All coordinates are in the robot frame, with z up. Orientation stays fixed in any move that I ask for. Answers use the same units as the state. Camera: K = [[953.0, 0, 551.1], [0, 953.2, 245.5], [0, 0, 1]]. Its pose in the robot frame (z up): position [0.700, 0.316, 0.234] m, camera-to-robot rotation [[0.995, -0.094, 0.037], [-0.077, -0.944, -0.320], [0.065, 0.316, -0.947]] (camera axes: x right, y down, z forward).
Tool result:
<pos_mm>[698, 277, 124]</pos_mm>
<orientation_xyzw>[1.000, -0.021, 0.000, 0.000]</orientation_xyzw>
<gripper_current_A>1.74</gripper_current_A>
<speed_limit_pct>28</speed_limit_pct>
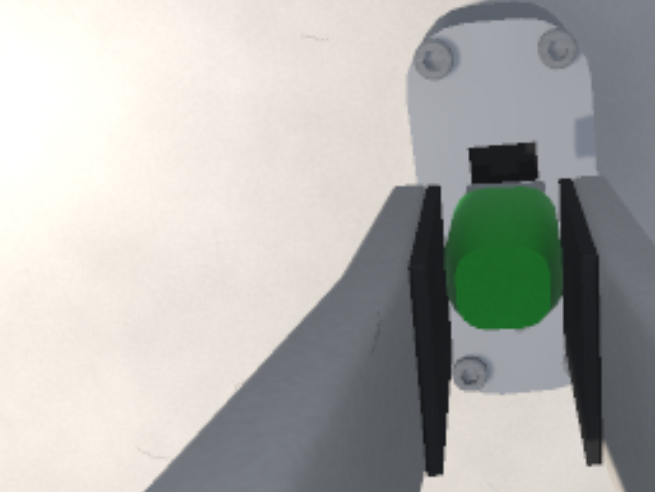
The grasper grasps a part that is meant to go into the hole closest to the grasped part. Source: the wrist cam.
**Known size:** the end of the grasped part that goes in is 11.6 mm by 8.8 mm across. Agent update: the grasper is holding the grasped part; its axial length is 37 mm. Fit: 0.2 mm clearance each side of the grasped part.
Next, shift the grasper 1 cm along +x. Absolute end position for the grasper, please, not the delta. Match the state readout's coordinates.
[708, 277, 124]
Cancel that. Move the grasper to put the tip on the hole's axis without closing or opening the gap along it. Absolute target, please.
[698, 277, 124]
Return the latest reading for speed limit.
28%
